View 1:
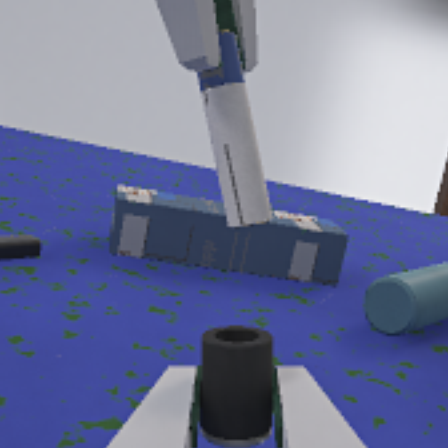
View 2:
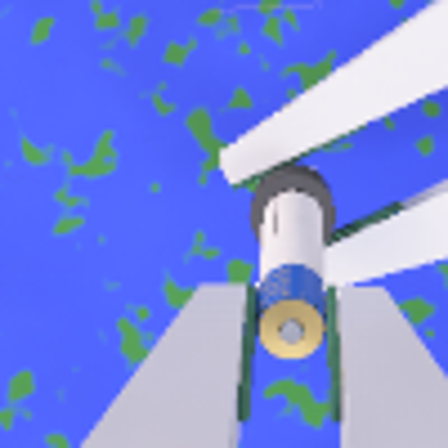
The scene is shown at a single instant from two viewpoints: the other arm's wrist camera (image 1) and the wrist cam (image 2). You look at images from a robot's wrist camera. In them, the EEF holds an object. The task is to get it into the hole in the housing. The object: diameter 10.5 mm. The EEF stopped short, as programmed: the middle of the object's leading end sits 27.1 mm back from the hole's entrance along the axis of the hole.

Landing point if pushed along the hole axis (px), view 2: x=292, y=200
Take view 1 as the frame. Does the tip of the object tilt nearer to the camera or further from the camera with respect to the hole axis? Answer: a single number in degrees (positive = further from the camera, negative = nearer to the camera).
-6
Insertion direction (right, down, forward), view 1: [-0.01, 0.99, 0.15]
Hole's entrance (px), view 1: x=237, y=335
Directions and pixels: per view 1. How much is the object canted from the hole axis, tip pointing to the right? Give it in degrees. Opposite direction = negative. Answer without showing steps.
12
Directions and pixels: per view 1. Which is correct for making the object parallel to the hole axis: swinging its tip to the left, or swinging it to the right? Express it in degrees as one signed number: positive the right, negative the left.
-12
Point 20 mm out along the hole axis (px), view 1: x=238, y=253
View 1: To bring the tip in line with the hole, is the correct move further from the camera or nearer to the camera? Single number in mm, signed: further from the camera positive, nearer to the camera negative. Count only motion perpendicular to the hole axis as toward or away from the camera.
1.2
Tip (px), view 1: x=251, y=224
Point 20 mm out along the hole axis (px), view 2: x=293, y=230
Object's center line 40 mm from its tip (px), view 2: x=291, y=317
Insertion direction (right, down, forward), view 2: [-0.03, 0.00, 1.00]
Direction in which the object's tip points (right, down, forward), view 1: [0.20, 0.98, 0.04]
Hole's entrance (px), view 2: x=292, y=216
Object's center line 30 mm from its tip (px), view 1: x=224, y=97
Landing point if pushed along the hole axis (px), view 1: x=249, y=337
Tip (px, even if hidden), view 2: x=293, y=218
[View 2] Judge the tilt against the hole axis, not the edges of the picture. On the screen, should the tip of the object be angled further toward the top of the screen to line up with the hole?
No
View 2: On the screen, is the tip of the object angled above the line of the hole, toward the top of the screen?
Yes
